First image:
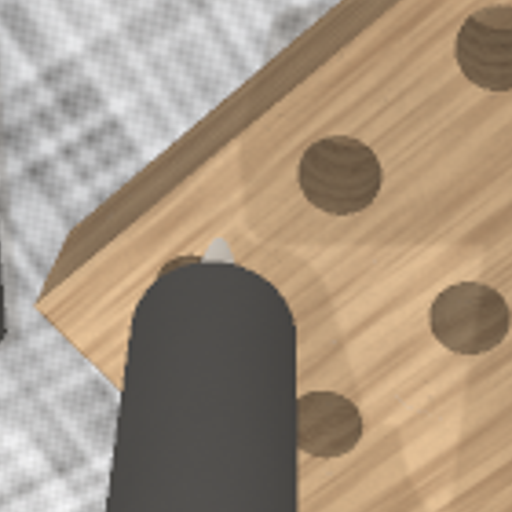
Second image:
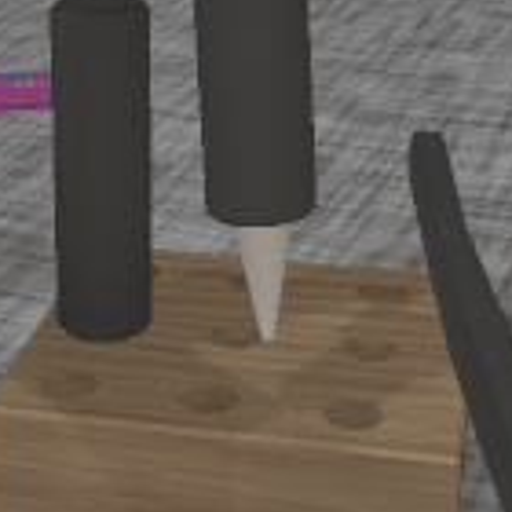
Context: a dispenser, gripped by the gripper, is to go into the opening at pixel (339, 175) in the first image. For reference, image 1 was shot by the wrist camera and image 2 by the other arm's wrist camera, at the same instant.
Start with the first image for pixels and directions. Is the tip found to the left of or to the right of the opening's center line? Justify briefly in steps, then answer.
Tip at [219, 245], opening at [339, 175]
Gap along the axis ≈ 16.2 mm
Pushed straight in, it lands at [237, 189]
Its miss has a component of 95.0 px left
Scale that way ≈ 8.11 px/mm
Offset = 95.0 / 8.11 = 11.7 mm
So: left
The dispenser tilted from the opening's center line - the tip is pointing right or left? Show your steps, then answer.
Tip at [219, 245]
50 mm back along its center line: [205, 470]
If it were straight, that would be at [146, 468]
The difference has a component of 57.1 px right
At about 10.39 px/mm, that's 57.1 / 10.39 = 5.5 mm
Its tail end leans asin(5.5 / 50) = 6° that way, so its tip points left
So: left
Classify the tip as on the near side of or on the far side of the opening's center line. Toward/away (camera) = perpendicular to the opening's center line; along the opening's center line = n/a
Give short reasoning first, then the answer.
The first image: tip at [219, 245], opening at [339, 175]
The second image: tip at [268, 338], opening at [209, 399]
Let g be the gap along the axis, d the offset away from the first image's camera, and s the offset to the right in the first image
s ≈ -11.7 mm
In the first image it looks 11.0 mm out along the axis: 0.4 g + 0.91 d + 0.05 s = 11.0
In the second image it looks 10.1 mm out along the axis: 0.88 g + 0.18 d + 0.44 s = 10.1
Solving: g = 16.2 mm, d = 5.6 mm
So: far side
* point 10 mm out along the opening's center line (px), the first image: [332, 209]
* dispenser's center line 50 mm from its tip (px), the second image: [252, 40]
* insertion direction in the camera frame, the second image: [0.00, 0.94, 0.35]
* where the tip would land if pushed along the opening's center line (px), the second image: [266, 424]
